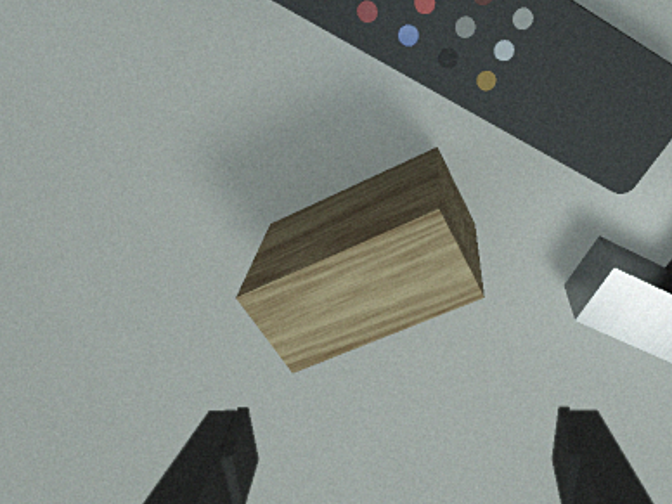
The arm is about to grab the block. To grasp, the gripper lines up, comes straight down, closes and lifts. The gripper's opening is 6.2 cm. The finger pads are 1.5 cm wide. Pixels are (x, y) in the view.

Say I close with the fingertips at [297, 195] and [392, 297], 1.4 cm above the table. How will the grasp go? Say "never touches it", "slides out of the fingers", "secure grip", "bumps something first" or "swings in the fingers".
secure grip
